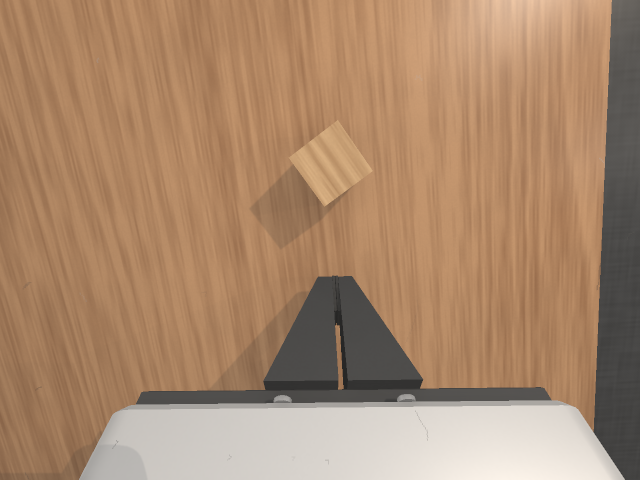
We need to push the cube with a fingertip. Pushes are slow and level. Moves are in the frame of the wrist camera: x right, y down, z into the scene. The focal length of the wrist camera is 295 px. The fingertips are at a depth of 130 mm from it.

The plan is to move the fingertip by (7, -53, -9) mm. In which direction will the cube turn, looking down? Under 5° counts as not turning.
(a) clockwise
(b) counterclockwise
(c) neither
b
